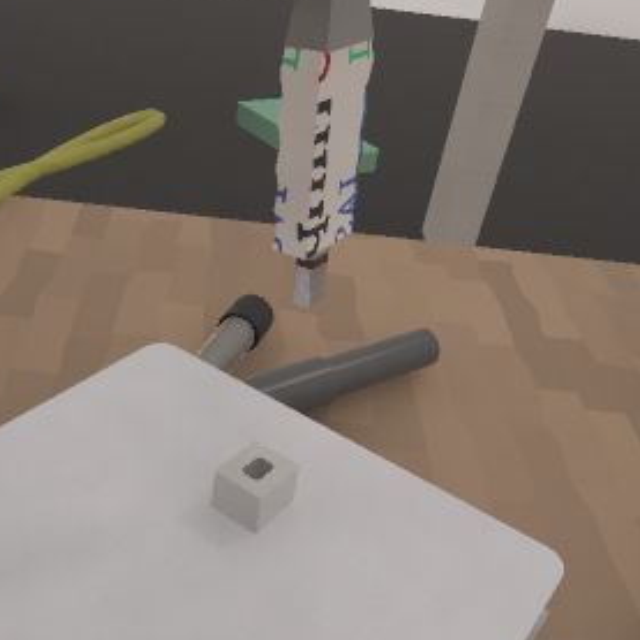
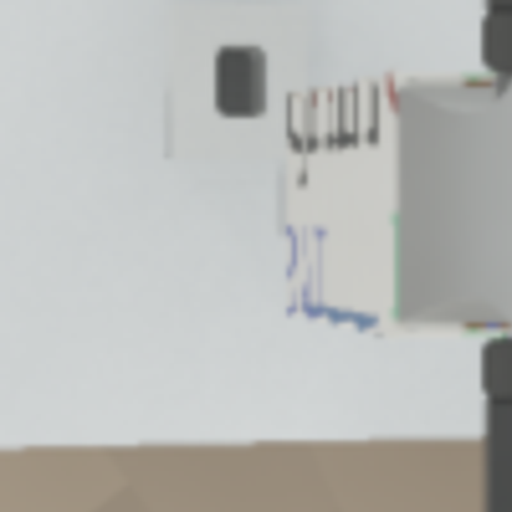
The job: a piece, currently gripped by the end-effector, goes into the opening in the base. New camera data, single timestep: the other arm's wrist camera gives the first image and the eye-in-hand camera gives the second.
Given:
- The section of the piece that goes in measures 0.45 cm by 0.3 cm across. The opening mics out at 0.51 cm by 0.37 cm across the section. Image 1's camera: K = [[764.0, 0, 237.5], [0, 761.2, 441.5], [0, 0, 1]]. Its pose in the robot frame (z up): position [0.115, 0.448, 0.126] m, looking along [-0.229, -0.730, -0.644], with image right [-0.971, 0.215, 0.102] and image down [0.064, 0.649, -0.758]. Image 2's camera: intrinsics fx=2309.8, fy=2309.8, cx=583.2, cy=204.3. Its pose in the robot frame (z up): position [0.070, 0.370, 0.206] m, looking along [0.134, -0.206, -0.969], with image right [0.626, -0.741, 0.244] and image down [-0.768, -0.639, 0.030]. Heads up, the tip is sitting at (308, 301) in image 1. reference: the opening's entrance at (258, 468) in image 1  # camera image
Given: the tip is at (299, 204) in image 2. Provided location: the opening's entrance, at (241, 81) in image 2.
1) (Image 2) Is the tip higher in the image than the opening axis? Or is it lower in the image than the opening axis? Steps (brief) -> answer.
Tip at (299, 204), opening at (241, 81)
Gap along the axis ≈ 28.0 mm
Pushed straight in, it lands at (250, 192)
Its miss has a component of 111.4 px toward the bottom of the picture
Scale that way ≈ 14.12 px/mm
Offset = 111.4 / 14.12 = 7.9 mm
=> Lower
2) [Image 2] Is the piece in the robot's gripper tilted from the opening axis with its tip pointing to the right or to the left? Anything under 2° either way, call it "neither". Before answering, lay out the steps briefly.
Tip at (299, 204)
30 mm back along its center line: (434, 204)
If it were straight, that would be at (379, 224)
The difference has a component of 55.7 px to the right
At about 21.12 px/mm, that's 55.7 / 21.12 = 2.6 mm
Its back end leans asin(2.6 / 30) = 5° that way, so its tip points to the left
=> Left
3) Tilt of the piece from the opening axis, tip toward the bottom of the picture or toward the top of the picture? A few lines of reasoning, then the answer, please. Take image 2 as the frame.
Tip at (299, 204)
30 mm back along its center line: (434, 204)
If it were straight, that would be at (379, 224)
The difference has a component of 18.7 px toward the top of the picture
At about 21.36 px/mm, that's 18.7 / 21.36 = 0.9 mm
Its back end leans asin(0.9 / 30) = 2° that way, so its tip points toward the bottom of the picture
=> Down
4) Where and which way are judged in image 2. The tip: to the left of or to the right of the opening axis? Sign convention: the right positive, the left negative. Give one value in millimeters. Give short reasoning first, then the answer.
Tip at (299, 204), opening at (241, 81)
Gap along the axis ≈ 28.0 mm
Pushed straight in, it lands at (250, 192)
Its miss has a component of 8.4 px to the right
Scale that way ≈ 14.19 px/mm
Offset = 8.4 / 14.19 = 0.6 mm
=> 0.6
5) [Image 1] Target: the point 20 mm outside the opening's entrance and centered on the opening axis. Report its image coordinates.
(274, 368)
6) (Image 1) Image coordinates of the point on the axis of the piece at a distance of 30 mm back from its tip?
(326, 83)
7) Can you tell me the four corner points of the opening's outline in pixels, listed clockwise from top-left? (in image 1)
(239, 470), (258, 455), (276, 465), (257, 481)
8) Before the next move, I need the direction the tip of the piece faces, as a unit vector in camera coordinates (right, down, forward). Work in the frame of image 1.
[-0.01, 0.78, 0.62]
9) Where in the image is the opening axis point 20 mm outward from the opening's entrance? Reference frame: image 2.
(273, 74)
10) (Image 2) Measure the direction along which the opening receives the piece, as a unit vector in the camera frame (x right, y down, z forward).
[-0.24, -0.03, 0.97]
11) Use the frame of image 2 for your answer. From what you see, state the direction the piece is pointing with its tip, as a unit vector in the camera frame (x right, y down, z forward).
[-0.33, 0.00, 0.94]
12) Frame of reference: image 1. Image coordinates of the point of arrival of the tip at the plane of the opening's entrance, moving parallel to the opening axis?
(282, 444)
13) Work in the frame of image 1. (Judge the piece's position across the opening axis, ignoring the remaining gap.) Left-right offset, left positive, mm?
-3.3 mm
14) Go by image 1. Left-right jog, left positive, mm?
3.3 mm
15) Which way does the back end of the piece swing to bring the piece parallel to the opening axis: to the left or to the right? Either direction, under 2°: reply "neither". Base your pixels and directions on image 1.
Right
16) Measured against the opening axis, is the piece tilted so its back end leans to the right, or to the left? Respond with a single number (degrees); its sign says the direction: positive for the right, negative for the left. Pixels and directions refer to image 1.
-5
